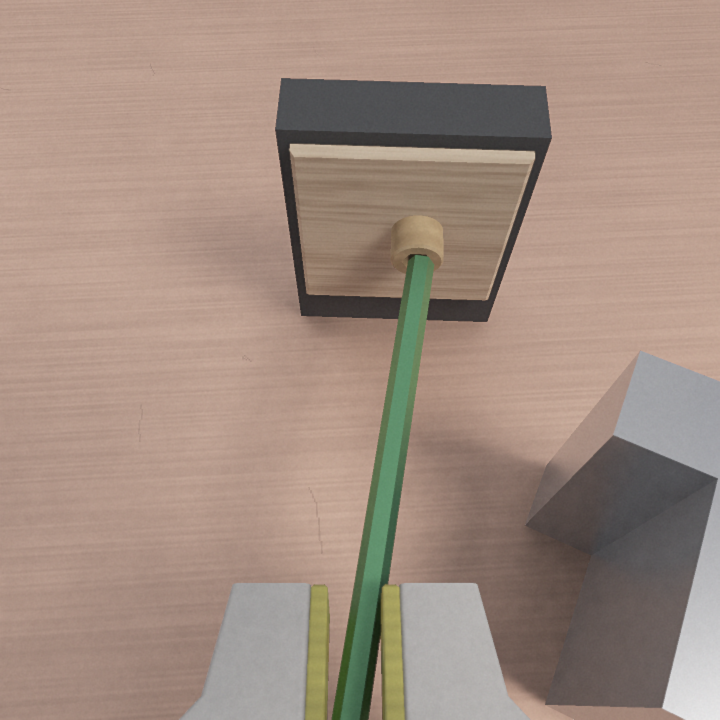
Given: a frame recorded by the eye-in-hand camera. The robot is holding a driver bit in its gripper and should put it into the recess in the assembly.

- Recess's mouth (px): (417,262)
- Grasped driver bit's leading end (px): (421,261)
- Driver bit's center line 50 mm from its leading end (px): (374,563)
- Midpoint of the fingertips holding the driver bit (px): (355,599)
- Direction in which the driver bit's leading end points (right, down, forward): [0.17, -0.87, 0.46]
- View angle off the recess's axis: 55.5°
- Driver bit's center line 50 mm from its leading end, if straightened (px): (423,570)
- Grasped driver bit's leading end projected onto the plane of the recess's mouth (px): (421,254)

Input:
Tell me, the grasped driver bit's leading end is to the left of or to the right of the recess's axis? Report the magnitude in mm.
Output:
Right, 0.7 mm

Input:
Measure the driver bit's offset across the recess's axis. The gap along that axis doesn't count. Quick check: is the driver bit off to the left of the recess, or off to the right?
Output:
It's off to the right.

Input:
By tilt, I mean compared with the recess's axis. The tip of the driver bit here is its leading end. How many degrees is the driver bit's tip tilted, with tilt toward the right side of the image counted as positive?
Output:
7.5°

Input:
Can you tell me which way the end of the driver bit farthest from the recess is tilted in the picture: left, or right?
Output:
Left

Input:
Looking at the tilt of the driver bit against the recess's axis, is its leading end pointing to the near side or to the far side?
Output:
Far side

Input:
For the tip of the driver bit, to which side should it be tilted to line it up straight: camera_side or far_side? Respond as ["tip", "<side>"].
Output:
["tip", "camera_side"]

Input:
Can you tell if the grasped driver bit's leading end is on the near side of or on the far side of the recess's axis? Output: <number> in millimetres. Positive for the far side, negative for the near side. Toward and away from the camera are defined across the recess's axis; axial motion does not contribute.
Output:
-2.2

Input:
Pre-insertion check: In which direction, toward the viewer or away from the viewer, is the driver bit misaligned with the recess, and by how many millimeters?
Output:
Toward the viewer, 2.2 mm
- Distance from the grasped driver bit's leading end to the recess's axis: 2.3 mm
